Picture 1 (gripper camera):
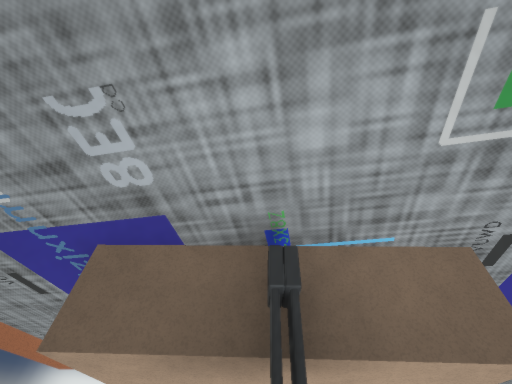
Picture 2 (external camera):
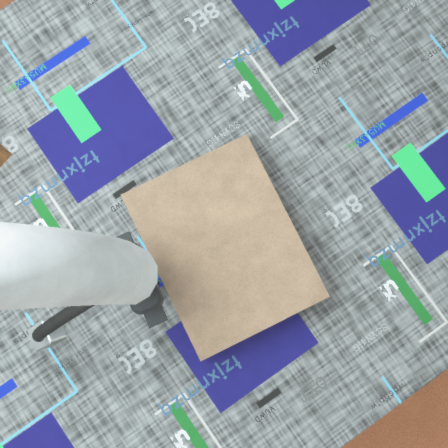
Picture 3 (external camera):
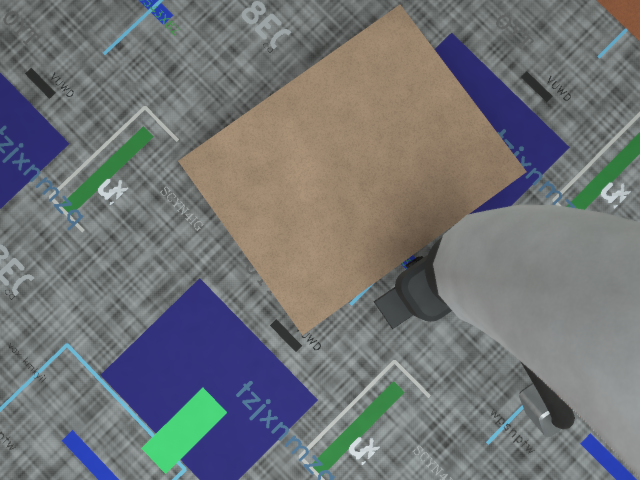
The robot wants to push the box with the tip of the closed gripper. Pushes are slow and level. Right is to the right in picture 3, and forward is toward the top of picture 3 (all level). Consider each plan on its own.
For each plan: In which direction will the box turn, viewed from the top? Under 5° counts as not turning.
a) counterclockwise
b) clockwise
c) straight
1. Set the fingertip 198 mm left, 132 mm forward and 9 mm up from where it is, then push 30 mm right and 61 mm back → a
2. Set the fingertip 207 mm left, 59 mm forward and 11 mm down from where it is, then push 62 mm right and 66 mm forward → b
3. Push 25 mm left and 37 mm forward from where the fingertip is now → c
